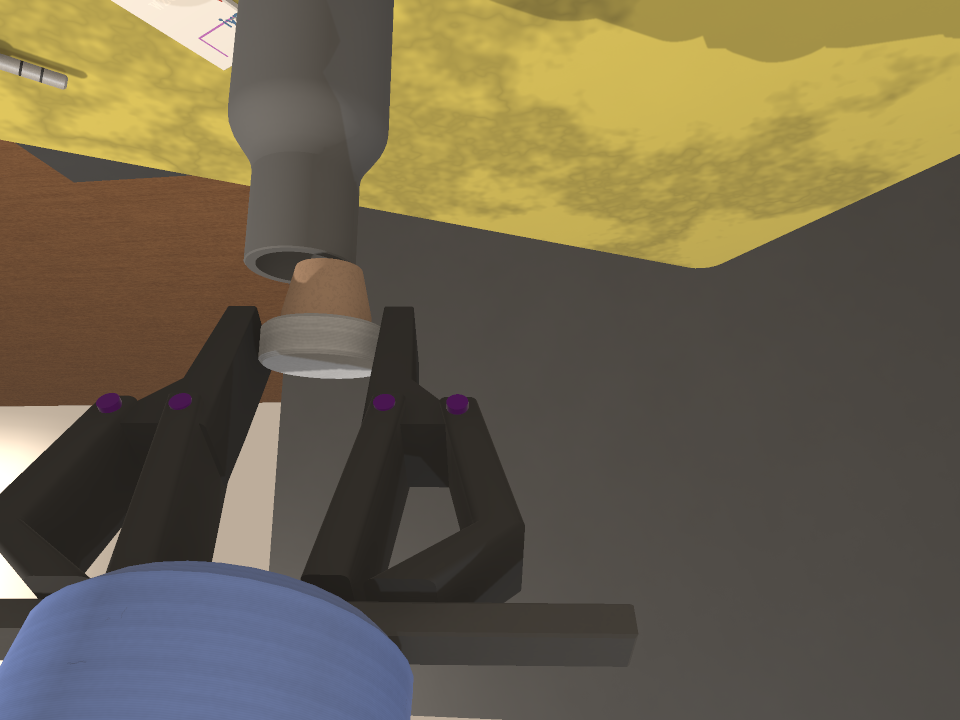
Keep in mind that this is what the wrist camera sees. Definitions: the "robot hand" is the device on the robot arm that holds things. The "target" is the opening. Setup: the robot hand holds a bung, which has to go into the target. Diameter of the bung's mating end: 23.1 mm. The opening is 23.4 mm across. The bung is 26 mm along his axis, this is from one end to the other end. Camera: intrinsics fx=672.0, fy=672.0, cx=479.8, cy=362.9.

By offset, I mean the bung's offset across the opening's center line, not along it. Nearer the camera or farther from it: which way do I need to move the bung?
Farther from it.
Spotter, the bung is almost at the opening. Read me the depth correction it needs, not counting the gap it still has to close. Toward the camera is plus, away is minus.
-5.4 mm
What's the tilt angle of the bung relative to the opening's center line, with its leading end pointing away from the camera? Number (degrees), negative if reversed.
0
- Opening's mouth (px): (300, 268)
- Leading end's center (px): (329, 270)
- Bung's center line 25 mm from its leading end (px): (324, 362)
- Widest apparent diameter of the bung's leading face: 67 px
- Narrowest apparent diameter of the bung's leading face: 22 px
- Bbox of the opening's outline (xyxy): [255, 251, 344, 282]
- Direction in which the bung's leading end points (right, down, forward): [0.01, -0.98, 0.22]
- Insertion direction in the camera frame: [0.01, -0.98, 0.22]
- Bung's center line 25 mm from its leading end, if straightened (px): (324, 362)
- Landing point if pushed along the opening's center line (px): (329, 263)
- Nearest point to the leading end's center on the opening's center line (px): (300, 274)
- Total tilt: 0°
